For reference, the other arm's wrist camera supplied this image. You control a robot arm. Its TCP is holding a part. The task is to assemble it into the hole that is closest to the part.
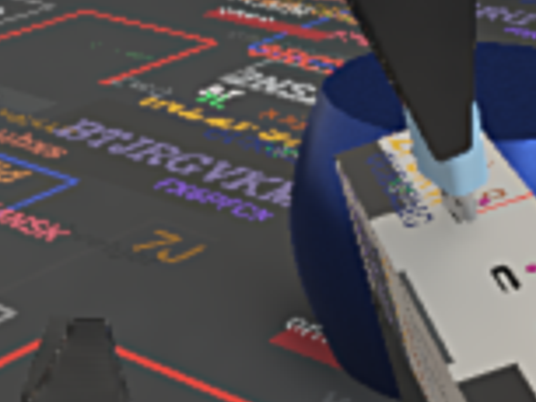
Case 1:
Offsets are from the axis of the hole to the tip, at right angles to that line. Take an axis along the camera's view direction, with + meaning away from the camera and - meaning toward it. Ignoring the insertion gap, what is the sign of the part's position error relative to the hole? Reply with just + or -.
-
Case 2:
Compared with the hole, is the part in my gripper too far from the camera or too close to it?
It's too close to the camera.
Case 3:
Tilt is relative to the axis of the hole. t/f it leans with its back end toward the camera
true
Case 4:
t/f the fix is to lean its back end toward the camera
false
